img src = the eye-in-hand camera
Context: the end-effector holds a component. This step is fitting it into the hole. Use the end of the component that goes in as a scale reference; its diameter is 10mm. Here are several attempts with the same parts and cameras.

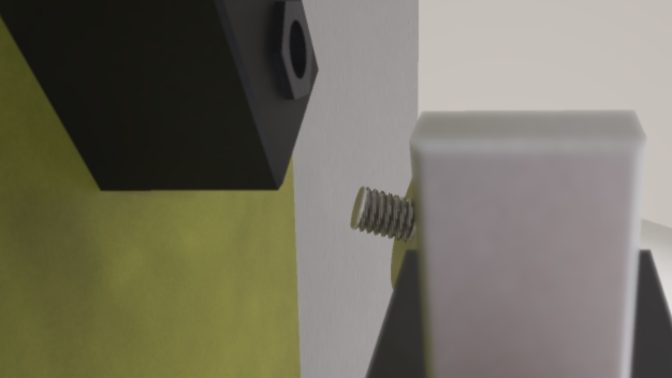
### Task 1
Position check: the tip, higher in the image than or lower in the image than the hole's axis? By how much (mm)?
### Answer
31.7 mm lower

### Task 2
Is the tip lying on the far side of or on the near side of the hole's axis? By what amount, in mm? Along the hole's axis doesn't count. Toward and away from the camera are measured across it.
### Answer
11.5 mm to the far side

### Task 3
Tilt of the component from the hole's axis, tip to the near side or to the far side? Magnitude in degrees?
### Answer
20 deg to the near side
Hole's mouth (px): (298, 49)
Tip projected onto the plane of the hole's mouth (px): (321, 207)
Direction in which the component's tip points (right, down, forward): [-0.91, -0.23, -0.35]
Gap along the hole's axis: 7.7 mm

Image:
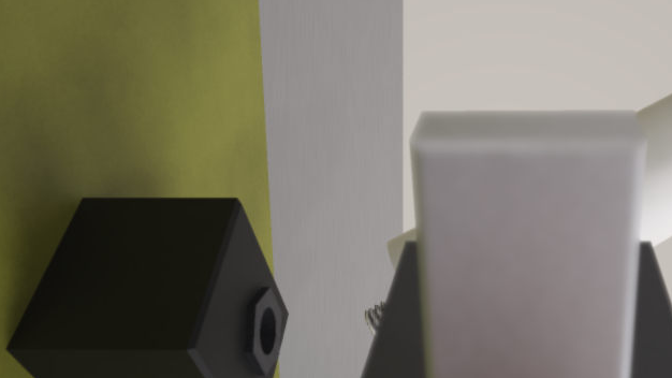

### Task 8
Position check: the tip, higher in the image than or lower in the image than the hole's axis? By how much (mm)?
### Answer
0.5 mm higher

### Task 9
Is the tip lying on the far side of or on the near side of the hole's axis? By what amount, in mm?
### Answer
1.4 mm to the far side
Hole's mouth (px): (268, 331)
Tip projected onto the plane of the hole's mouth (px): (270, 328)
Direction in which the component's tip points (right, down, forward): [-0.87, 0.49, 0.02]
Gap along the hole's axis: 24.5 mm

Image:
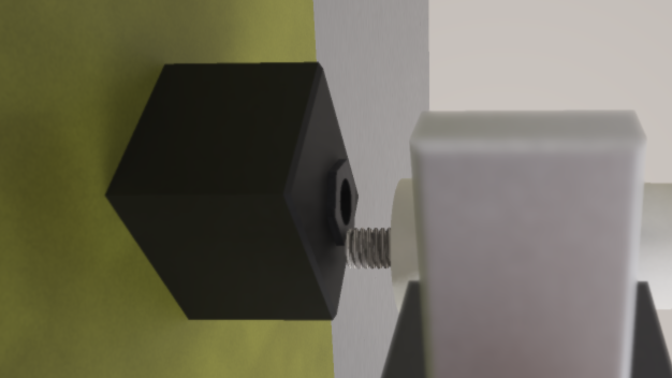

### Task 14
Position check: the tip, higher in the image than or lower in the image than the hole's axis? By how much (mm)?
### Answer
10.9 mm lower

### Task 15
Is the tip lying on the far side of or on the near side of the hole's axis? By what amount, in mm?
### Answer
0.9 mm to the far side

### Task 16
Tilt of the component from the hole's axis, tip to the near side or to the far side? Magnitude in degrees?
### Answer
1 deg to the far side
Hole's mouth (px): (346, 202)
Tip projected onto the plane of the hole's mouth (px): (347, 248)
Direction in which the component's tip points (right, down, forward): [-1.00, 0.01, 0.06]
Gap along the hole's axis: 0.7 mm

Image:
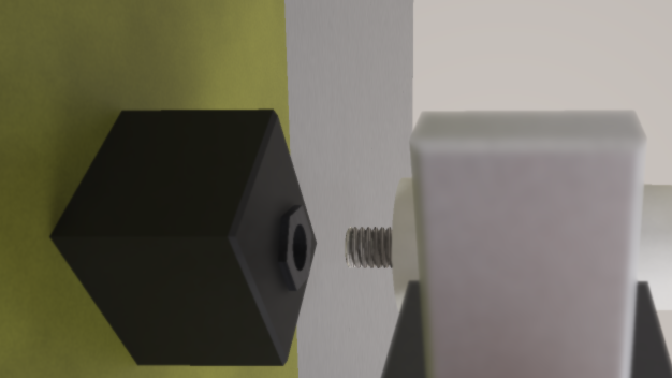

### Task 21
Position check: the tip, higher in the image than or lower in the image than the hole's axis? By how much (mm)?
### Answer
0.0 mm

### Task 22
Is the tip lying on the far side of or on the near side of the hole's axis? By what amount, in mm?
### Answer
0.0 mm

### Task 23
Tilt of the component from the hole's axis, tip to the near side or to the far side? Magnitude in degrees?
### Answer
0 deg
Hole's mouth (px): (299, 247)
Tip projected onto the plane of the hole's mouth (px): (299, 247)
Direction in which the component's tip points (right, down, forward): [-1.00, 0.00, 0.03]
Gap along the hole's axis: 11.7 mm

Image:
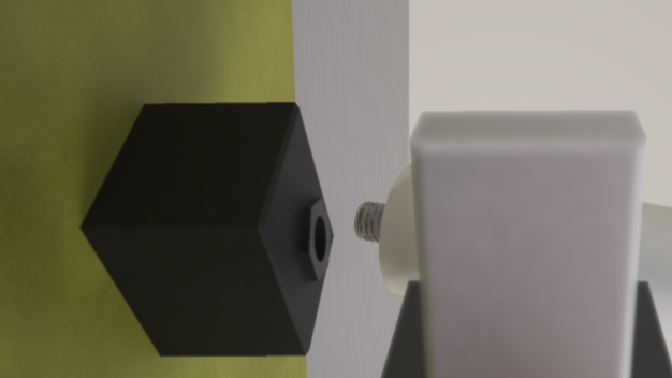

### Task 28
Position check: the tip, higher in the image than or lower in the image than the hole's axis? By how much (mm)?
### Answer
4.5 mm higher

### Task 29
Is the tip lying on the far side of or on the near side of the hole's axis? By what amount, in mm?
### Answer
8.5 mm to the far side

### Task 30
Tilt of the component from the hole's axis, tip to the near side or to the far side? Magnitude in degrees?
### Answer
16 deg to the far side
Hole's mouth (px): (320, 238)
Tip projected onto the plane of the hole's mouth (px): (328, 220)
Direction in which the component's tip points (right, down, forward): [-0.94, -0.17, 0.29]
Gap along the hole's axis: 8.6 mm

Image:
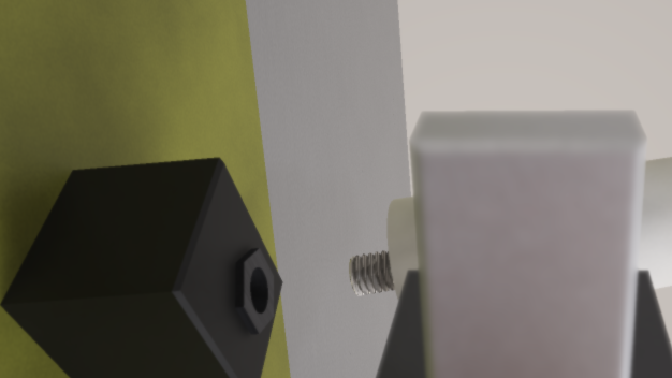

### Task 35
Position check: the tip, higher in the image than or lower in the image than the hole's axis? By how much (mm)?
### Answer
1.6 mm higher

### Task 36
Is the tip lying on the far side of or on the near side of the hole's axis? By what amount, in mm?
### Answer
2.4 mm to the far side

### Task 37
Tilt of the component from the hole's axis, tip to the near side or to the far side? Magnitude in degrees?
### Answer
2 deg to the far side
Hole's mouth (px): (259, 290)
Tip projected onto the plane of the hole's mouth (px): (262, 283)
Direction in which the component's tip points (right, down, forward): [-0.98, 0.17, 0.10]
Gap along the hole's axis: 22.5 mm

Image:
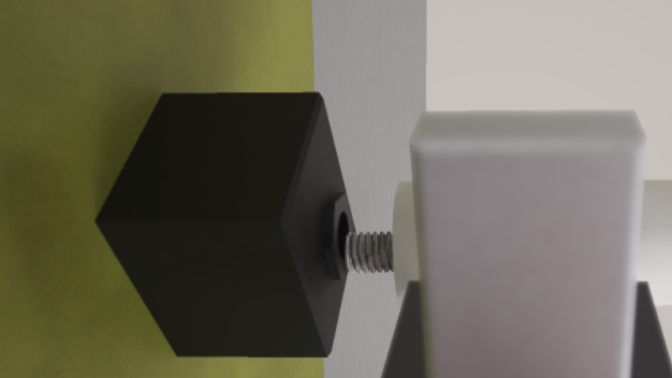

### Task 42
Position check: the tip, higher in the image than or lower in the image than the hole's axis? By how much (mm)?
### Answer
4.1 mm lower

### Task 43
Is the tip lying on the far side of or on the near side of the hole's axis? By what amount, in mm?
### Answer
4.4 mm to the far side

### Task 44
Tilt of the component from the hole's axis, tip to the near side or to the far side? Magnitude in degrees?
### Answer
0 deg
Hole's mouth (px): (343, 235)
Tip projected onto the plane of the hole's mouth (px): (348, 253)
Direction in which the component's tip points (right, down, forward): [-1.00, 0.03, 0.02]
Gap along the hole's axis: 0.3 mm

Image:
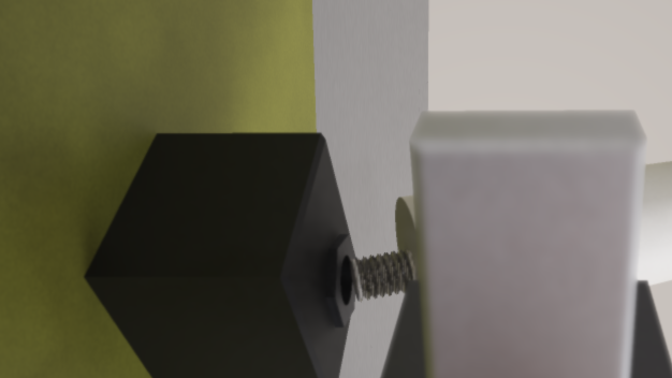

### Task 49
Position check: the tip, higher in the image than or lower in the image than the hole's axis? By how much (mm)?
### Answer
0.1 mm lower

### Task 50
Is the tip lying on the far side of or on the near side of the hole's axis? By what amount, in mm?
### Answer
0.4 mm to the near side

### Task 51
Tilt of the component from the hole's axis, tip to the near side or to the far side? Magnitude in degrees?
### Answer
18 deg to the near side
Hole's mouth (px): (346, 280)
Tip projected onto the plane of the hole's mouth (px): (346, 280)
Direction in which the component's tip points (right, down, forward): [-0.94, 0.18, -0.28]
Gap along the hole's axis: 1.8 mm
